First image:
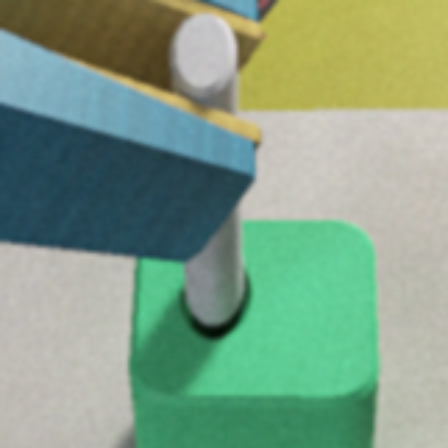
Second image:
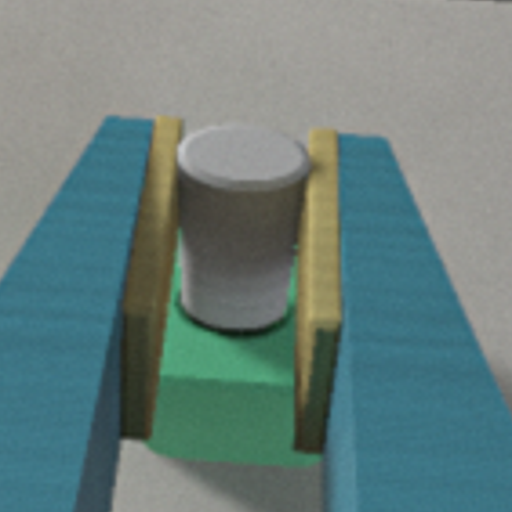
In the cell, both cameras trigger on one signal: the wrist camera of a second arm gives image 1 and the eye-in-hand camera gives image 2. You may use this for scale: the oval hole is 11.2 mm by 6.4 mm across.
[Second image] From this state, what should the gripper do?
It's lined up and straight, so guide it straight in.
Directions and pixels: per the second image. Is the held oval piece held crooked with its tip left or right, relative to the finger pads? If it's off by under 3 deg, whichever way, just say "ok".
ok
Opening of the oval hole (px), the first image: (215, 294)
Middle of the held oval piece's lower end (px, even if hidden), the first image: (214, 287)
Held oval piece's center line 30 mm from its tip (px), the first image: (204, 85)
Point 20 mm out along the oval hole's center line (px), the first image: (210, 167)
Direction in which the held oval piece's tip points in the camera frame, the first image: [0.05, 0.61, 0.79]
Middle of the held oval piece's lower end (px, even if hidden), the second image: (234, 302)
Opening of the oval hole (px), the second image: (234, 305)
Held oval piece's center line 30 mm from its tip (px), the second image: (242, 178)
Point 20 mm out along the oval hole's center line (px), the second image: (240, 228)
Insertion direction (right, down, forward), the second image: [-0.04, 0.47, 0.88]
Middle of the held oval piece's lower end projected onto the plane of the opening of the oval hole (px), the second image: (233, 306)
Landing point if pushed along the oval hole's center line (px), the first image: (214, 294)
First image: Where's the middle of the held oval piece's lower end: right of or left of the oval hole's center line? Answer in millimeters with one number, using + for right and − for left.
-0.1
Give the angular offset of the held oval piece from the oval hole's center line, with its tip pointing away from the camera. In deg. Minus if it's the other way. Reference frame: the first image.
0
